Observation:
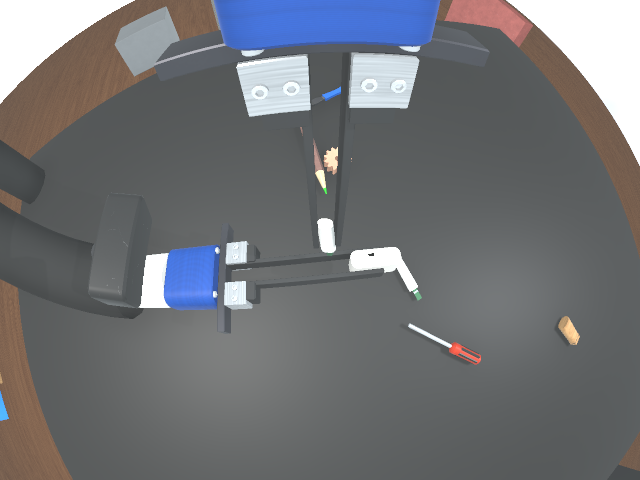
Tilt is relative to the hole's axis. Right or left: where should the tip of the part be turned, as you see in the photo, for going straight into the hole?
left
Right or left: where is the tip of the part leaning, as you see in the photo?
right
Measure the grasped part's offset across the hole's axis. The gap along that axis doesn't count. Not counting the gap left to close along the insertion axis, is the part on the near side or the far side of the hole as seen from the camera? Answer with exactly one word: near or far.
near
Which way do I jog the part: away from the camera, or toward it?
away
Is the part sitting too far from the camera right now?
No
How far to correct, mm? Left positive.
-28 mm
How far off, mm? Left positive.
28 mm
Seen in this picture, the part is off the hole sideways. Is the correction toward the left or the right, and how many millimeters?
Toward the right, 28 mm
